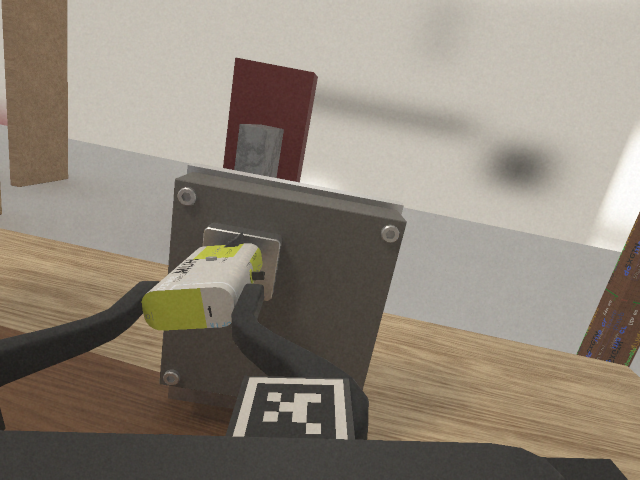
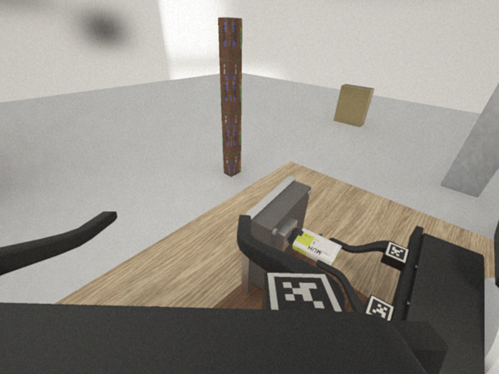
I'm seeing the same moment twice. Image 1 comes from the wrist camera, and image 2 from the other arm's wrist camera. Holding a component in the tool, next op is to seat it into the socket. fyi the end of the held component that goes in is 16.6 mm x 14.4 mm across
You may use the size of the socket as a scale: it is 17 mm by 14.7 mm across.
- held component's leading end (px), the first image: (233, 254)
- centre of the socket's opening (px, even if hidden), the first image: (238, 265)
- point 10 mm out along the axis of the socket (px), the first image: (232, 276)
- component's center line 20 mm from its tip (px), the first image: (217, 274)
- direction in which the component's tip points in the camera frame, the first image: [0.04, -0.27, 0.96]
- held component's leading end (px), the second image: (292, 235)
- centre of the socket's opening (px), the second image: (290, 236)
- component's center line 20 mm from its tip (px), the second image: (311, 244)
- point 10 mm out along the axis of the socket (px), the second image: (299, 241)
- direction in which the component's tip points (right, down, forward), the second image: [-0.79, -0.35, 0.50]
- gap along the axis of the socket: 2.9 mm
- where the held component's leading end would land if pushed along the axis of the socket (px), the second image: (289, 233)
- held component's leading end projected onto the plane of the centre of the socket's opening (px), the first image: (235, 251)
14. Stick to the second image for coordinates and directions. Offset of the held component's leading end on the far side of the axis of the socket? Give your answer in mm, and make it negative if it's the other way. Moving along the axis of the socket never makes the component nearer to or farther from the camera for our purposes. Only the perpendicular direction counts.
-5.2
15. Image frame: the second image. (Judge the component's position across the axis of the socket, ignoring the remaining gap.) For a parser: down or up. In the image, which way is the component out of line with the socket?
up
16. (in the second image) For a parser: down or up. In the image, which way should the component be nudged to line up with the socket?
down
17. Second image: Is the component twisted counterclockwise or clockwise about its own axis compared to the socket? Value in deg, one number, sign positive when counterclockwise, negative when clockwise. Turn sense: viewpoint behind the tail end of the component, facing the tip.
15
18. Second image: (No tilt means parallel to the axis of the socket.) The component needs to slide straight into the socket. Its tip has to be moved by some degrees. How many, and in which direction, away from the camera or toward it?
2 degrees, toward the camera.
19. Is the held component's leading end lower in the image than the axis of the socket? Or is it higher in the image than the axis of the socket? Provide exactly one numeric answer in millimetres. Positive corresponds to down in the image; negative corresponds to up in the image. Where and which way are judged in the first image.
-5.6
